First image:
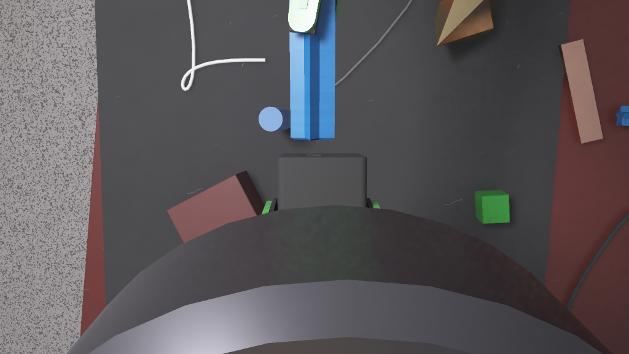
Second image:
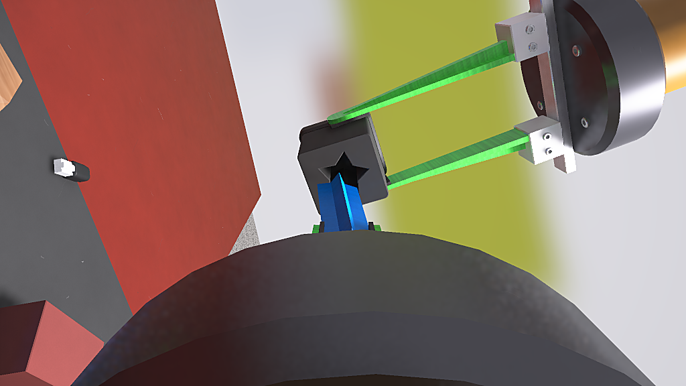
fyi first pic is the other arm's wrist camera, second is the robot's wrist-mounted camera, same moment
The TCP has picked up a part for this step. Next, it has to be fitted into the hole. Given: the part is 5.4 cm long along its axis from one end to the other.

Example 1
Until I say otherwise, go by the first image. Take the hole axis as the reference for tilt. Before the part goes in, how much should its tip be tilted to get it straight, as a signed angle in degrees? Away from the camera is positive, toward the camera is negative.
-5°
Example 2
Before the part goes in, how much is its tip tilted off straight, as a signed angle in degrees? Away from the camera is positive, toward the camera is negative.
+5°
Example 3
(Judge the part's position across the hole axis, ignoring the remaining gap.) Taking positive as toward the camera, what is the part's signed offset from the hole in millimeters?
-4.5 mm
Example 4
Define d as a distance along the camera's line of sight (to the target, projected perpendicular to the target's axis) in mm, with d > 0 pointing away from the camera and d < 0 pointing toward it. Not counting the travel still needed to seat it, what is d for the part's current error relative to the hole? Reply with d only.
4.5
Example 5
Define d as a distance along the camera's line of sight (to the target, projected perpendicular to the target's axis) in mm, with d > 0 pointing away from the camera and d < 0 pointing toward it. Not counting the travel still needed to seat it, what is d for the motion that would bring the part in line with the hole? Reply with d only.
-4.5
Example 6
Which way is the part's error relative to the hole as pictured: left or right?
Left
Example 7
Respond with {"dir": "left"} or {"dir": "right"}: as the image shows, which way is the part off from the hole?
{"dir": "left"}
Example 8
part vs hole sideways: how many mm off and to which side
3.2 mm, left
